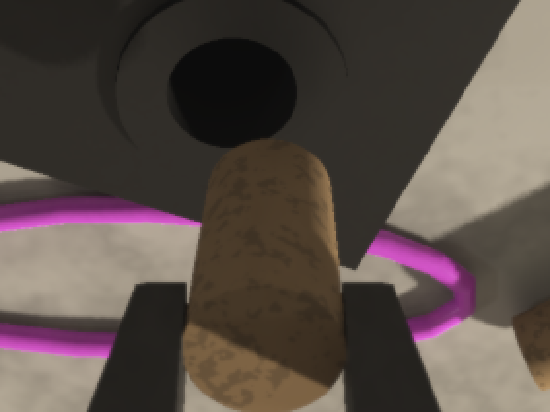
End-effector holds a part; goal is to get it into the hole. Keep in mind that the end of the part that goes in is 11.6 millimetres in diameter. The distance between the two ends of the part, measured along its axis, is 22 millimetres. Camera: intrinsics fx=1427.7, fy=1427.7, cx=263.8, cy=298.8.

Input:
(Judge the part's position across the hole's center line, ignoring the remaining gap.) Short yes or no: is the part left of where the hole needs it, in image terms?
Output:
No

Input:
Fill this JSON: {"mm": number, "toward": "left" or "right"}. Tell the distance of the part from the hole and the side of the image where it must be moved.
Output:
{"mm": 2.9, "toward": "left"}

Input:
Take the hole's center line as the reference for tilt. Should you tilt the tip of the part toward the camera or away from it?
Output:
toward

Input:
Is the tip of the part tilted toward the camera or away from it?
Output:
away

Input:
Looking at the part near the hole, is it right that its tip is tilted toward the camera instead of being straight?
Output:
No

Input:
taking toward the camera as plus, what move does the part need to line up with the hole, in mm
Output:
+3.7 mm

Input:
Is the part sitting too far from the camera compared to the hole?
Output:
Yes

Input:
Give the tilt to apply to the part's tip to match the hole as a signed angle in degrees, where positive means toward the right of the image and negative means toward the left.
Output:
-3.1°

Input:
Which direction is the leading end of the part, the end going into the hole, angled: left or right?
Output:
right

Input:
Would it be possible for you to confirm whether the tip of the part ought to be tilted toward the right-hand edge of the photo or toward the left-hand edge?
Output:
It ought to be tilted toward the left-hand edge.
